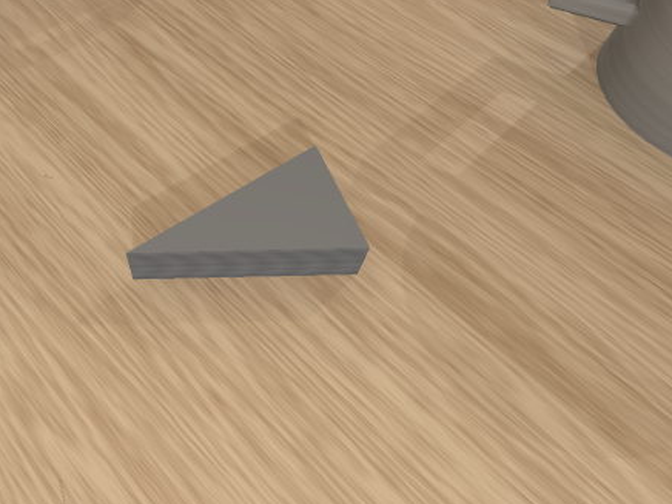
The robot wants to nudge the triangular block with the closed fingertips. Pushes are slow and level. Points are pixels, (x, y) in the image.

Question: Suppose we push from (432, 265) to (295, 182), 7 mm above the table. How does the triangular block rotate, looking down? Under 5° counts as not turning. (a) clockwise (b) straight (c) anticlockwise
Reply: c
